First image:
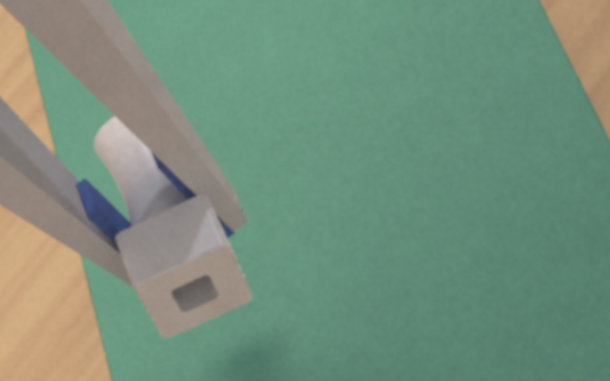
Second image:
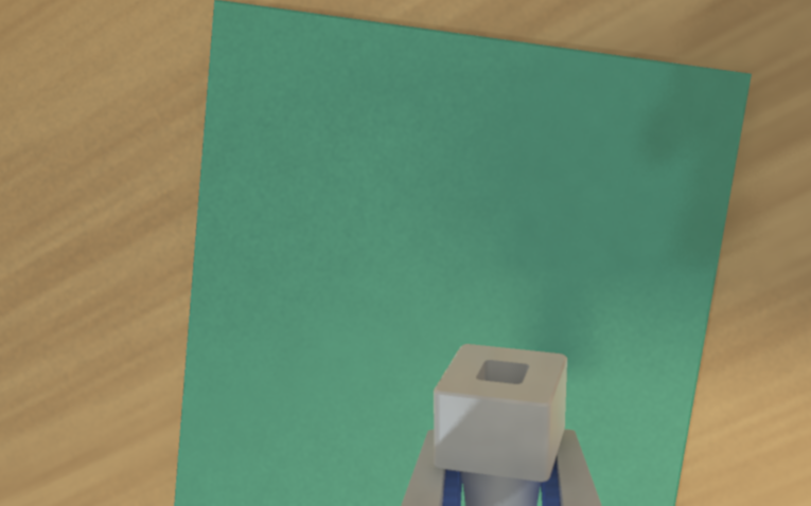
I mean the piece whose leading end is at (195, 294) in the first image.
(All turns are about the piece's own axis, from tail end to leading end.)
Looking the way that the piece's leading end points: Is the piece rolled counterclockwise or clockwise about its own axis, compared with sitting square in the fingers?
Counterclockwise

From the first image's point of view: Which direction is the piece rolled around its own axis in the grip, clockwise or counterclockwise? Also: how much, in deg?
Clockwise, 12.4°

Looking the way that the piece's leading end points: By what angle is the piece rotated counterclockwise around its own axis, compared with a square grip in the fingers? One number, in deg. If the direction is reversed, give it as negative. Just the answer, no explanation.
+12.4

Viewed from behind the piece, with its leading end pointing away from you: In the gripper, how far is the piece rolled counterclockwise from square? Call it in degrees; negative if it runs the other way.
+12.4
